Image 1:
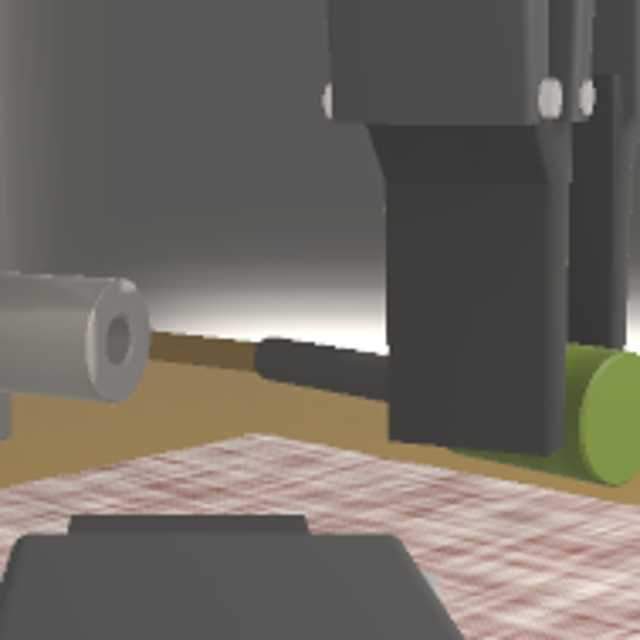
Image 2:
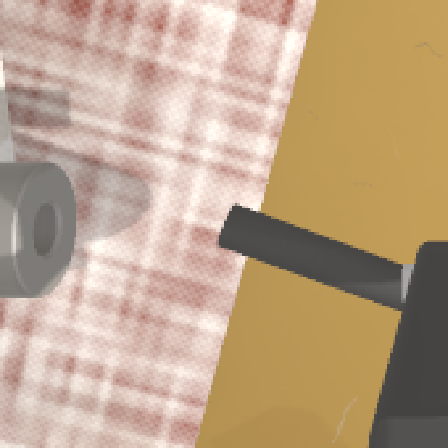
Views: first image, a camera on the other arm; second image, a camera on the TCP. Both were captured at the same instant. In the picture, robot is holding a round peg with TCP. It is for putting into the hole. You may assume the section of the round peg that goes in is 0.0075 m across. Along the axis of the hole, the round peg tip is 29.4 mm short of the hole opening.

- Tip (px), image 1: [270, 358]
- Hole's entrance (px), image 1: [120, 341]
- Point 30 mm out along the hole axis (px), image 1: [272, 352]
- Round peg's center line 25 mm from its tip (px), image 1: [376, 376]
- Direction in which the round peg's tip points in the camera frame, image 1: [-0.63, -0.09, 0.77]
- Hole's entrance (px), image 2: [48, 229]
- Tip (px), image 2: [226, 224]
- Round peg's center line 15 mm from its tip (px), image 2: [310, 254]
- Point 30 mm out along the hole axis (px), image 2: [228, 229]
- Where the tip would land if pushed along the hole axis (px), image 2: [50, 224]
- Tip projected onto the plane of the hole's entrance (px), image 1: [121, 346]

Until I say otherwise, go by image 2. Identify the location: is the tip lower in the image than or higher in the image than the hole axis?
Higher

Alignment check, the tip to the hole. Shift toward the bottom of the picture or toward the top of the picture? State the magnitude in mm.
0.8 mm down

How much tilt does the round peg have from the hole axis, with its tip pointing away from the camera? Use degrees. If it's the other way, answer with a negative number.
-9

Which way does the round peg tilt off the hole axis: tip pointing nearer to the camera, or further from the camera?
Nearer

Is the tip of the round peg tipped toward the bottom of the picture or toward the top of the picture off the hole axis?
Up

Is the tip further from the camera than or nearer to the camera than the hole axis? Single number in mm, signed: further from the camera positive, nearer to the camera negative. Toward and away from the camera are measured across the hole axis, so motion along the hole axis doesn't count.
0.8
